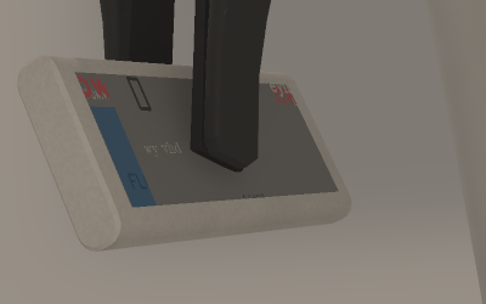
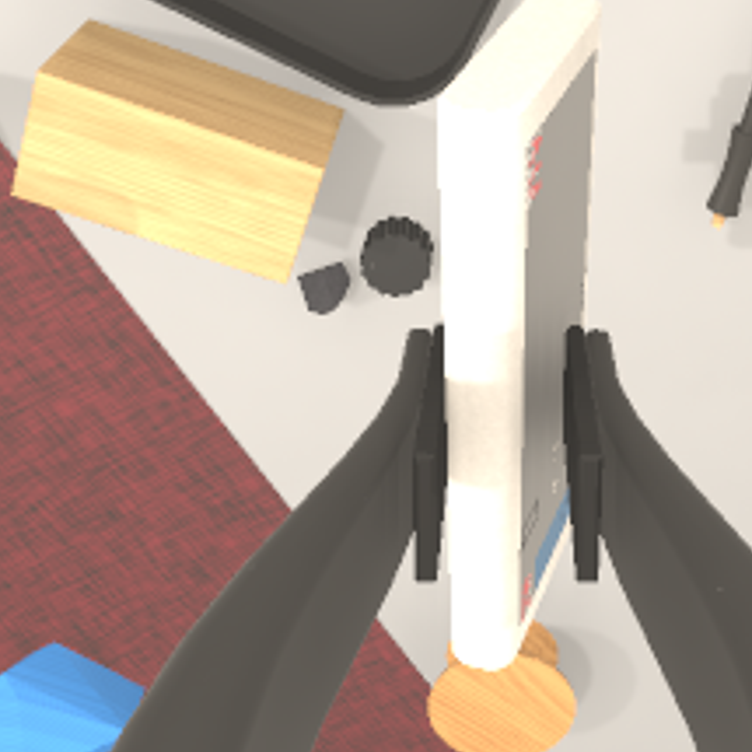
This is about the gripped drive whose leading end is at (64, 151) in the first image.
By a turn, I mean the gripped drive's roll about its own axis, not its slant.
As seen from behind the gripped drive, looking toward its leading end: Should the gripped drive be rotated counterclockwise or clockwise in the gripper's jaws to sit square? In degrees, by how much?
counterclockwise, 19.1 degrees
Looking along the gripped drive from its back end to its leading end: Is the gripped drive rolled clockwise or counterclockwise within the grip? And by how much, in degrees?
clockwise, 19.1 degrees
